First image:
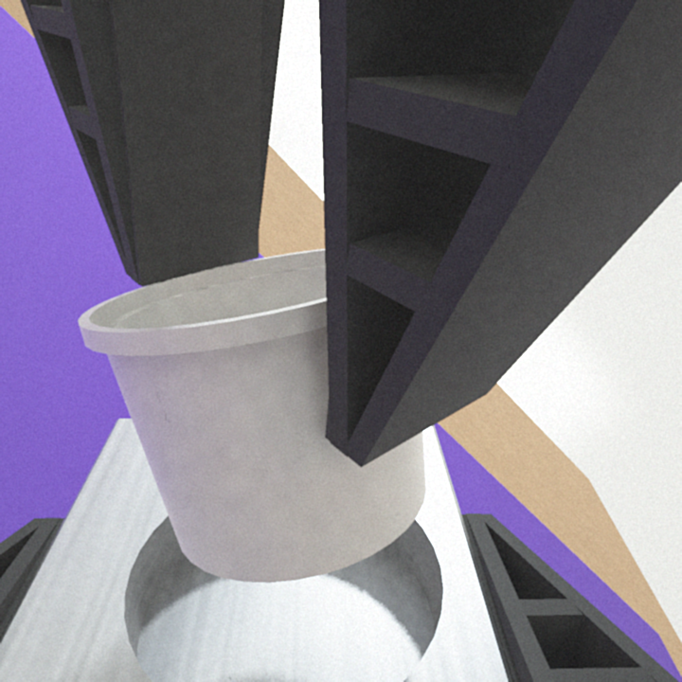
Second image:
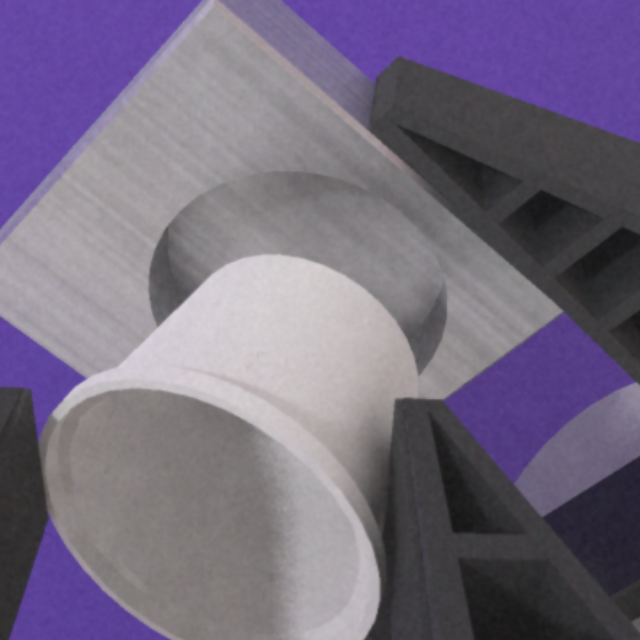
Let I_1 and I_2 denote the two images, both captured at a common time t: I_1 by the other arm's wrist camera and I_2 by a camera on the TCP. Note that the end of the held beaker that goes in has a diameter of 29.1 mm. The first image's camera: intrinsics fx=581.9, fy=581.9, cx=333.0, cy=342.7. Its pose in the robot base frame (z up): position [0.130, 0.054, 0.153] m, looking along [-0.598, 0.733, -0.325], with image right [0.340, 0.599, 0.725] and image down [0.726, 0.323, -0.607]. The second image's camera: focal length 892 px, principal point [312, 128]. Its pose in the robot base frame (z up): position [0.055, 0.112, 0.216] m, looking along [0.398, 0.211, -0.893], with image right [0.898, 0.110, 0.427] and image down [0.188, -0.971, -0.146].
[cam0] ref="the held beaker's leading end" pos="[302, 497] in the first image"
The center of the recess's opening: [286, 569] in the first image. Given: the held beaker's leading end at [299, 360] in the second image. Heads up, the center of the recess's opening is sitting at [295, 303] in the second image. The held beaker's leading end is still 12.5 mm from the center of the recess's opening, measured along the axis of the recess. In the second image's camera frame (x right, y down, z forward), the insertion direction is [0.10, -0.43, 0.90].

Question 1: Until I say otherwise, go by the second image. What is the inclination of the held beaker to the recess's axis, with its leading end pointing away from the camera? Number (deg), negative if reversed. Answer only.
-2
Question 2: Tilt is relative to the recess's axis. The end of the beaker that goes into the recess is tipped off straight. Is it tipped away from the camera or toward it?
toward
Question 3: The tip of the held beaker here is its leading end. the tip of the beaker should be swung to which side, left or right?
left
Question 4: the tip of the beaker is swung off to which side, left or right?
right
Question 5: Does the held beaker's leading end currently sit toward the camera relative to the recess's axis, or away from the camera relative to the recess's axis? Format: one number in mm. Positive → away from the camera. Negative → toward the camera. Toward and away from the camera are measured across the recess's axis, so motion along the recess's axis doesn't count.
-1.4
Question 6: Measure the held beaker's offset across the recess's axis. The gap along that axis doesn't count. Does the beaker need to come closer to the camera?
No.
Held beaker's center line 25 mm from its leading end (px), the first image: [259, 290]
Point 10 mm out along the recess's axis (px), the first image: [284, 509]
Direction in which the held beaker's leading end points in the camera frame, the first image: [0.17, 0.95, 0.28]
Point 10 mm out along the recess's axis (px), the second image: [286, 353]
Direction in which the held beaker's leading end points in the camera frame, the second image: [0.35, -0.40, 0.84]
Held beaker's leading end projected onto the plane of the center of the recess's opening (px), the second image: [309, 297]
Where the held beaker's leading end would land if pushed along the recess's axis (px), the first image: [303, 572]
